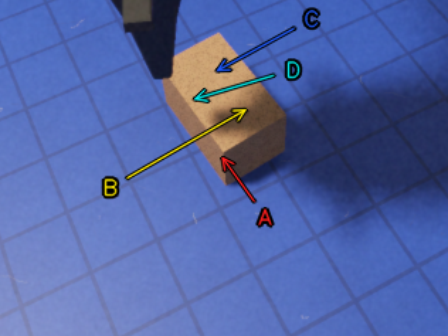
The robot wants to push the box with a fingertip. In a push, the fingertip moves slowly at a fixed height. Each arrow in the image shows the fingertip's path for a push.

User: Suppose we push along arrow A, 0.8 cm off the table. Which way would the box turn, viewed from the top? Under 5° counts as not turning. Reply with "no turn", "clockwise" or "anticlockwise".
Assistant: clockwise

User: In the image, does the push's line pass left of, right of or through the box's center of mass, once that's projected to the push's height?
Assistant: Left of it

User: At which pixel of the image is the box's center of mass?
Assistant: [222, 107]

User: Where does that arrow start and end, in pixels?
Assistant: From [254, 201] to [222, 158]
